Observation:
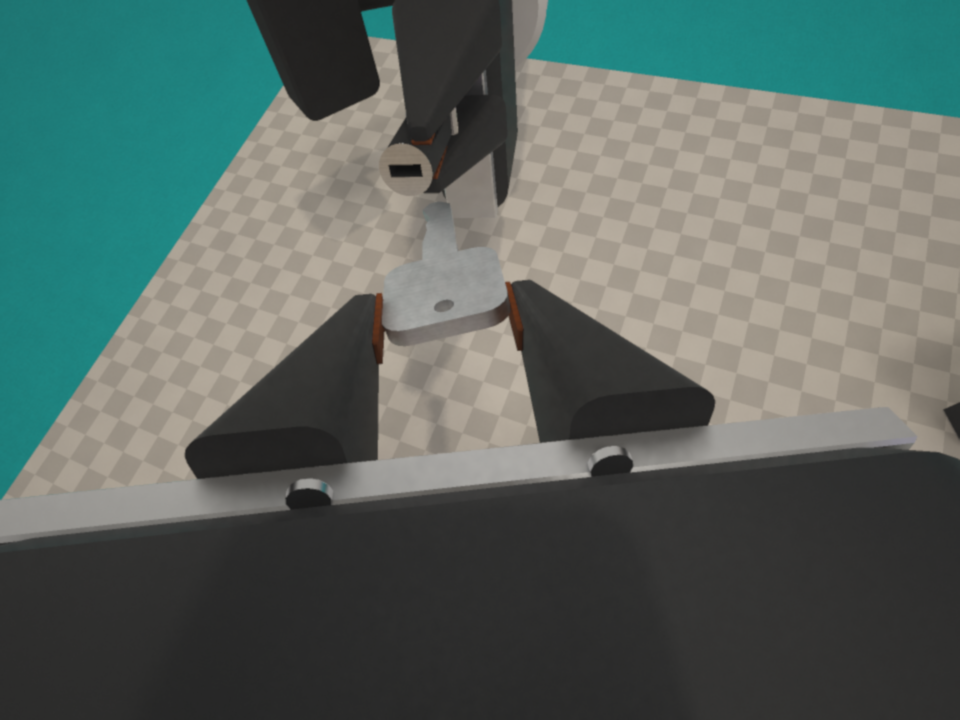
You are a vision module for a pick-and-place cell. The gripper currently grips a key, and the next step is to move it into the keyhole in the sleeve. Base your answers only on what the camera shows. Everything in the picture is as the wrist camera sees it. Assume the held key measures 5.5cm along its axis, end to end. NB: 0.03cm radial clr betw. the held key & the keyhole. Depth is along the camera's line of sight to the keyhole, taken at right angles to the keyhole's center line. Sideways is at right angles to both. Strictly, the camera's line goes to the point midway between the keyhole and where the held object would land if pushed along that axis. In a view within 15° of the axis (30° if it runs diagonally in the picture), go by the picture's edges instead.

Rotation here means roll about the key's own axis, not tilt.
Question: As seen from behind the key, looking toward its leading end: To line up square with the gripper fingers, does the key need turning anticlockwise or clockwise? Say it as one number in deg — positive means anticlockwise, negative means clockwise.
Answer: -9
